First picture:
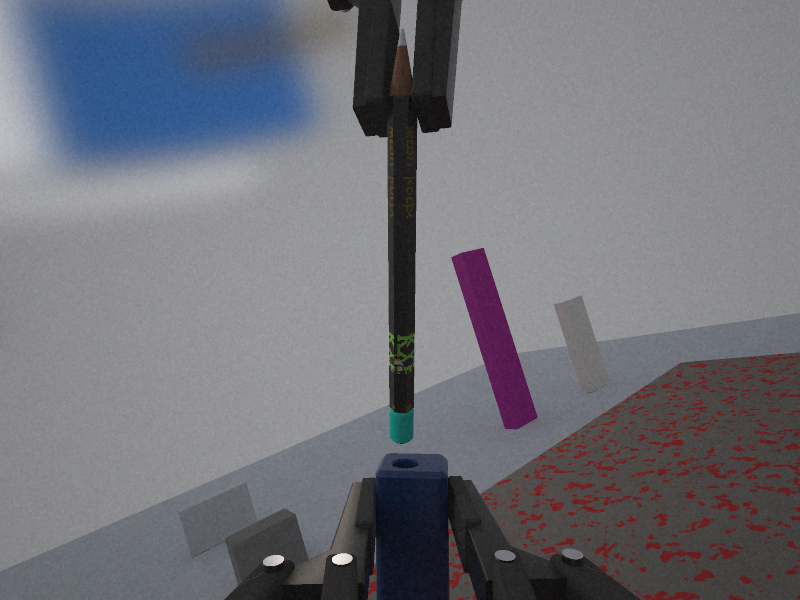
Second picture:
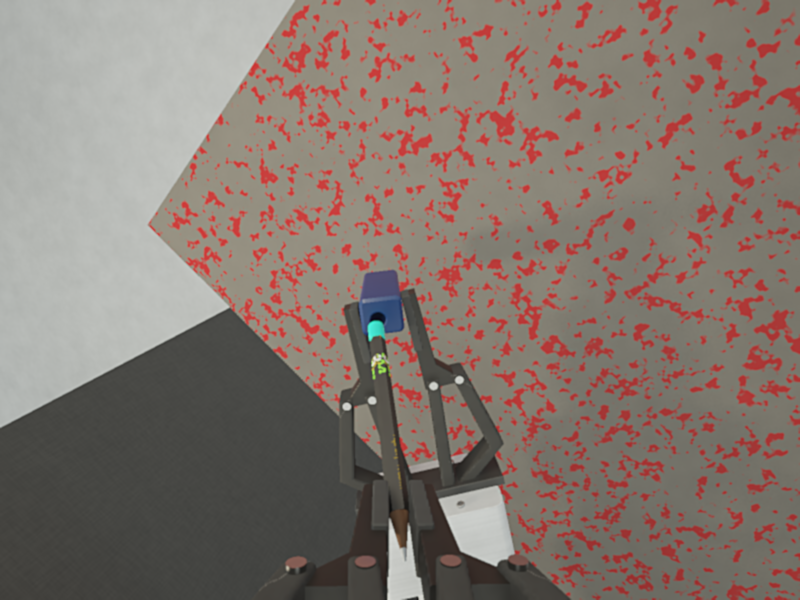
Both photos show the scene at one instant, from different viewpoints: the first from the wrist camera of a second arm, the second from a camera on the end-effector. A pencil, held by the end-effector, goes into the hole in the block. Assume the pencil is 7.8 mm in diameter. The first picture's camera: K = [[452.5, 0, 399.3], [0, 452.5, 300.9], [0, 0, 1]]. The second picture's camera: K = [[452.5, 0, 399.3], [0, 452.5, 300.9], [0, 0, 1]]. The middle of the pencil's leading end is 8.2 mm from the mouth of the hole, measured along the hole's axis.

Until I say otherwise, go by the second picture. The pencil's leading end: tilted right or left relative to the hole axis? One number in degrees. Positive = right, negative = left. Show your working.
Leading end at [375, 326]
50 mm back along its center line: [384, 398]
If it were straight, that would be at [374, 365]
The difference has a component of 12.1 px right
At about 2.41 px/mm, that's 12.1 / 2.41 = 5.0 mm
Its rear end leans asin(5.0 / 50) = 6° that way, so its leading end points left
Final answer: -6

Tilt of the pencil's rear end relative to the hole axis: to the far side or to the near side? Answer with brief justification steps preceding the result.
If it were straight, the pencil would be seen about 19° from end-on
It's seen about 38° from end-on
Its rear end leans 38 - 19 = 19° to the far side, so its leading end points to the near side
Final answer: Far side
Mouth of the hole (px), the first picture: [405, 463]
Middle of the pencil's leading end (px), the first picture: [401, 438]
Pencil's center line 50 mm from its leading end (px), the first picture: [401, 291]
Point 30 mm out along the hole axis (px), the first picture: [404, 370]
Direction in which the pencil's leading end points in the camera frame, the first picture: [0.00, 0.95, 0.32]
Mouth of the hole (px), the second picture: [378, 319]
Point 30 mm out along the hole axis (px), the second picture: [377, 339]
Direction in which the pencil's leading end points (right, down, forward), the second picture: [-0.12, -0.57, 0.81]
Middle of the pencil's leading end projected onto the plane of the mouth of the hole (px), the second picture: [376, 321]
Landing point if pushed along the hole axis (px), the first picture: [401, 463]

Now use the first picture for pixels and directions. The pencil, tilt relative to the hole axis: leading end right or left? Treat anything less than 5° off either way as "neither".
neither
